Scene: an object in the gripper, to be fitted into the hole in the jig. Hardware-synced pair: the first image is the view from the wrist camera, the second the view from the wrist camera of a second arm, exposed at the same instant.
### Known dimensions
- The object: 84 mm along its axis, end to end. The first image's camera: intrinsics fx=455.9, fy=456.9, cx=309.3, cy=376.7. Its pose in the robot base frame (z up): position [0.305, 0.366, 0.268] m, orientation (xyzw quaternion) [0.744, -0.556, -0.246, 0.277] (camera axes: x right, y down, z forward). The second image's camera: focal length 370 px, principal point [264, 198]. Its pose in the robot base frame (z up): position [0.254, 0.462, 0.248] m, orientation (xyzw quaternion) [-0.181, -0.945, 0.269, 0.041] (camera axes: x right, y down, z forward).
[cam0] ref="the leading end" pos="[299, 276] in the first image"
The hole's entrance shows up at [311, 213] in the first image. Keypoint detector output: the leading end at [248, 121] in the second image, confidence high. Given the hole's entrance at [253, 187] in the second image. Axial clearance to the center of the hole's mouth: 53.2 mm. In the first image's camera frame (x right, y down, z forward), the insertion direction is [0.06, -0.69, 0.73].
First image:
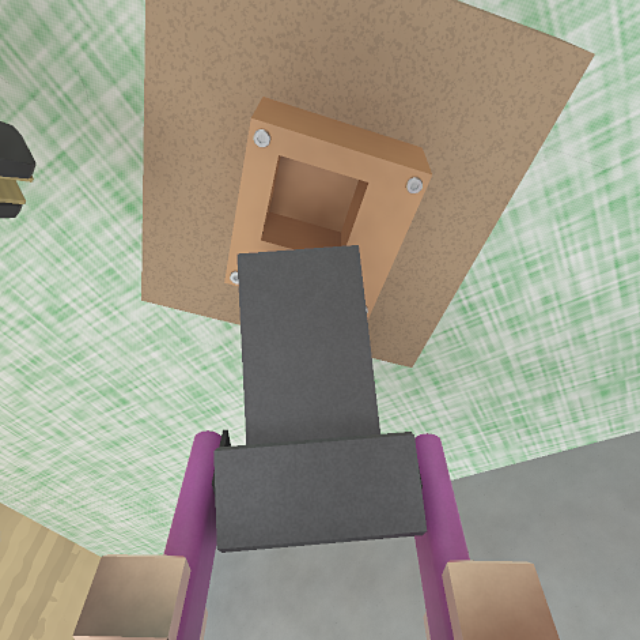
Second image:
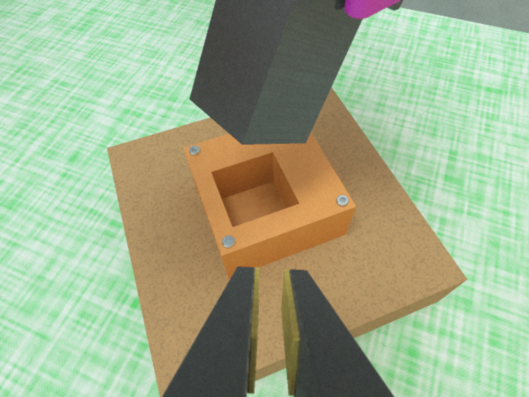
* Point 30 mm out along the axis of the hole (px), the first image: [307, 246]
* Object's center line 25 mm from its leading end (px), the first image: [304, 345]
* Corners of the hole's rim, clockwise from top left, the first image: [278, 155], [368, 182], [340, 262], [260, 240]
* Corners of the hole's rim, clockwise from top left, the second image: [211, 172], [272, 152], [299, 203], [232, 227]
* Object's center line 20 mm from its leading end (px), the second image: [265, 76]
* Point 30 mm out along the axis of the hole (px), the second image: [251, 153]
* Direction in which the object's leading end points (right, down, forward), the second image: [-0.35, 0.80, 0.48]
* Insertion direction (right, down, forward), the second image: [0.02, 0.52, 0.85]
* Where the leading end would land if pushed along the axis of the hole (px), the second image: [254, 189]
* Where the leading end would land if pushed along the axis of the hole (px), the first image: [308, 210]
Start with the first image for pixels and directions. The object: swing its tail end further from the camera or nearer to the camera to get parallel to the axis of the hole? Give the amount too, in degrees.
33° nearer
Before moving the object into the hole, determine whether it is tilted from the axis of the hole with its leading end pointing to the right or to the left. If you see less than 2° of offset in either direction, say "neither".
Left
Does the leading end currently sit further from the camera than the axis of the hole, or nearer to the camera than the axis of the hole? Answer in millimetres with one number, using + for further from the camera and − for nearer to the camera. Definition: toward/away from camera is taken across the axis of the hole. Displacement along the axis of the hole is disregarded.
-1
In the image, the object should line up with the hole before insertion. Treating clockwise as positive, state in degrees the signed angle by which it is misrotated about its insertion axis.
-15°
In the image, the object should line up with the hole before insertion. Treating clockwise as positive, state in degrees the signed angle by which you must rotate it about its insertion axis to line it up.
+15°
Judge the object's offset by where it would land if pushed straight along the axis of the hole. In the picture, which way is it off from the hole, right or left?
left
